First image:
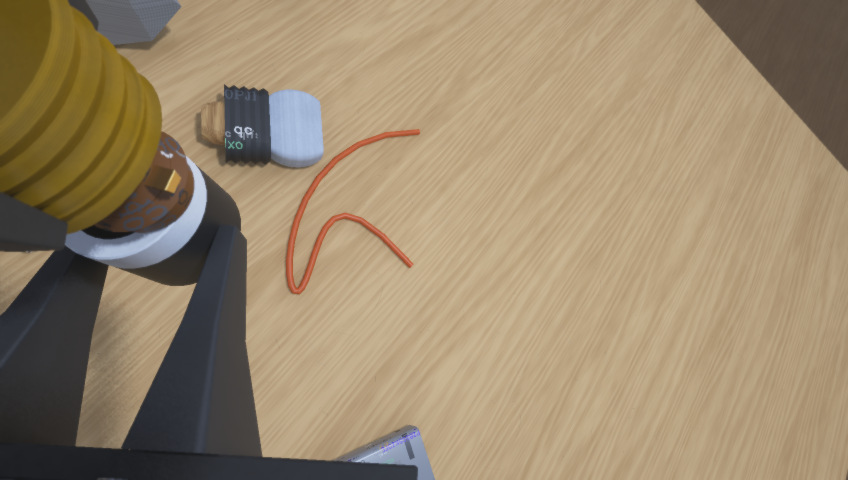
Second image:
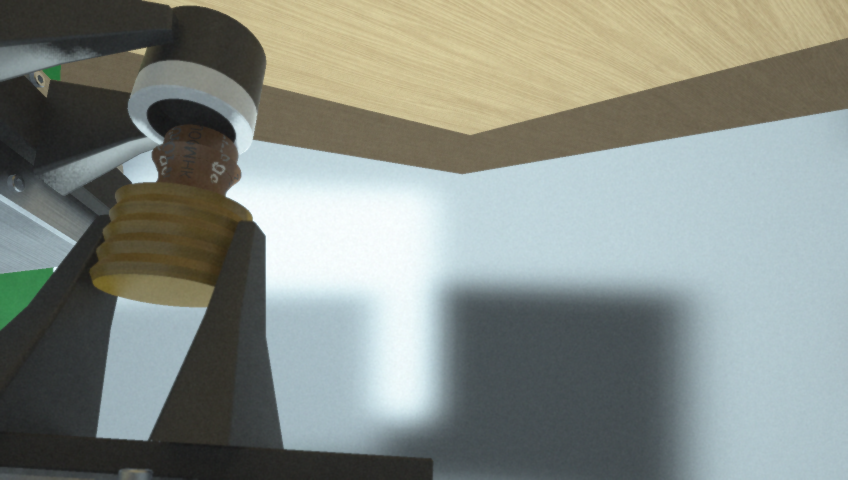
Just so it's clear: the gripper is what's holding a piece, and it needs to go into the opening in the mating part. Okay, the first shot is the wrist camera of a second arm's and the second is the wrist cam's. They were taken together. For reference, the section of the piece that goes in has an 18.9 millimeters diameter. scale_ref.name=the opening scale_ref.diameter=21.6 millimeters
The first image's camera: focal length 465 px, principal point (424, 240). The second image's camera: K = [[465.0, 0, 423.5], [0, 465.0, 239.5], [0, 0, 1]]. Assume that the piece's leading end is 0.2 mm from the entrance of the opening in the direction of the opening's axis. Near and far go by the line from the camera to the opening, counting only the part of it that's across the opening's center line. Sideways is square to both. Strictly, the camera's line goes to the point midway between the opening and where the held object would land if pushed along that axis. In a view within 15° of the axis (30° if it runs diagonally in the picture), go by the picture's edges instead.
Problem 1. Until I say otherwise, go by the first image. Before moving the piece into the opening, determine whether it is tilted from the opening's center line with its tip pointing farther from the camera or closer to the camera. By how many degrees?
1 deg farther
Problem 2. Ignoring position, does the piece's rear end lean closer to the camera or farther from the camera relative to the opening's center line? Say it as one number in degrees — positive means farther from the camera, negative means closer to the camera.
-1
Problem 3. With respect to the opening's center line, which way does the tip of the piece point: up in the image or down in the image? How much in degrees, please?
0 deg
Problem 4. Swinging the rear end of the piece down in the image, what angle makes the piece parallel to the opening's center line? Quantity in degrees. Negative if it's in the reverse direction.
0
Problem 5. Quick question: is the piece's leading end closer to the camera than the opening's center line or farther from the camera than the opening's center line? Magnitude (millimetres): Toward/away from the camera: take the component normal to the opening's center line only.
6.7 mm closer
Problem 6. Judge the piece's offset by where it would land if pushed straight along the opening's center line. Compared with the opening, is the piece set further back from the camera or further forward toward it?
Further forward
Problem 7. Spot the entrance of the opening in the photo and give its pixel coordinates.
(118, 191)
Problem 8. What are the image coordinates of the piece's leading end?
(152, 191)
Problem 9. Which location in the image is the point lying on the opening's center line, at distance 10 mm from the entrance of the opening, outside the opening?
(84, 170)
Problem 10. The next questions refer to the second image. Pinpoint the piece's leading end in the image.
(203, 145)
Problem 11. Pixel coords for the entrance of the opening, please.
(192, 127)
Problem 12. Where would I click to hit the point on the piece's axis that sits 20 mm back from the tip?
(187, 208)
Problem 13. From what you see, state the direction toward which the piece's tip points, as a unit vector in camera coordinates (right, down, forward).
[0.01, -0.91, 0.42]
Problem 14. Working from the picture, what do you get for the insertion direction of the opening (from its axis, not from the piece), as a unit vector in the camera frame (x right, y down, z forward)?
[-0.01, -0.90, 0.43]
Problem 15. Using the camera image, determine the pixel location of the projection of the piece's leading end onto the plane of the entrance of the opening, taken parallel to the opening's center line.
(203, 144)
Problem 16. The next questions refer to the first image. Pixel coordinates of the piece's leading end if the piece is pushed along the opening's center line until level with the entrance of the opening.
(153, 192)
